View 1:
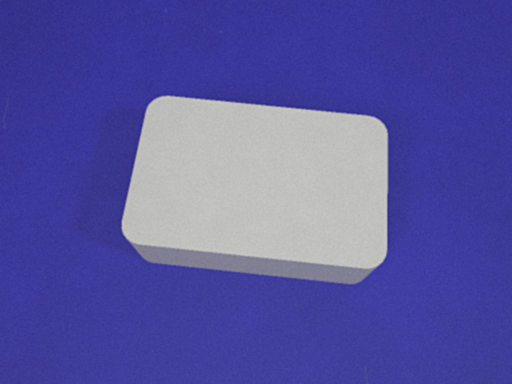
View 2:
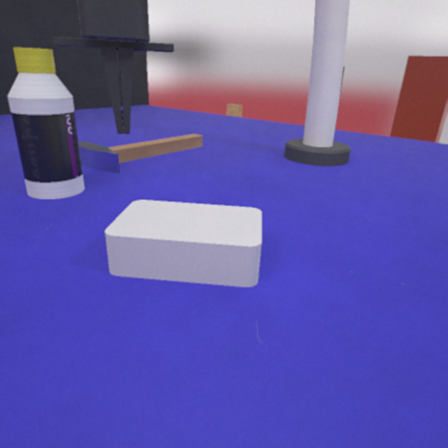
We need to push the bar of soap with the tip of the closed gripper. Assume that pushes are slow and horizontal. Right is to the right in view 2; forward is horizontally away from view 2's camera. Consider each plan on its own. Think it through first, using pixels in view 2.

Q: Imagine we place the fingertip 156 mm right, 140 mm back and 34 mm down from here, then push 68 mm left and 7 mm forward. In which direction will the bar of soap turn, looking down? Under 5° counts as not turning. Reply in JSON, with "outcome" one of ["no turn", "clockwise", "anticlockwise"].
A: Center of mass: [189, 238]
Path: [326, 240] to [213, 231]
The line of the push goes through the center of mass.
That leaves almost no lever to turn it.
Answer: {"outcome": "no turn"}

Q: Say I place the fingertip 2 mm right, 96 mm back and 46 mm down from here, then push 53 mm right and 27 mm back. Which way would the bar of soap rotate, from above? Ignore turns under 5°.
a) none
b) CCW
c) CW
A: Center of mass: [189, 238]
Path: [96, 221] to [163, 240]
Looking along the push, its line passes 1 mm right of the center of mass.
That leaves almost no lever to turn it.
Answer: a

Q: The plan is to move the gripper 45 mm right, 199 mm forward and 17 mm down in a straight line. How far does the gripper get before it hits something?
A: Path of the gripper's tip: [123, 133] to [191, 122]
Height above the table: 53 mm to 37 mm
Nothing is in the way.
Answer: All the way

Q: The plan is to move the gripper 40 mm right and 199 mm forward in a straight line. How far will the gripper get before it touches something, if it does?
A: Path of the gripper's tip: [123, 133] to [187, 111]
Height above the table: 53 mm to 53 mm
Nothing is in the way.
Answer: All the way

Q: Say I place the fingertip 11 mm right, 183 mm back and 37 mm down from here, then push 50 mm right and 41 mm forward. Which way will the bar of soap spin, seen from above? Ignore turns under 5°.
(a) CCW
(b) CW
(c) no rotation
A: Center of mass: [189, 238]
Path: [55, 276] to [169, 241]
The line of the push goes through the center of mass.
The fingertip meets that side 45° from head-on, so it slides along it, and the force ends up left of the center of mass.
That turns it clockwise.
Answer: b

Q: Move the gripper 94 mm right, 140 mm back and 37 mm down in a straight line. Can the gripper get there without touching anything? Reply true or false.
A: Path of the gripper's tip: [123, 133] to [224, 241]
Height above the table: 53 mm to 16 mm
After 128 mm, a finger hits the bar of soap at [181, 202].
Answer: false
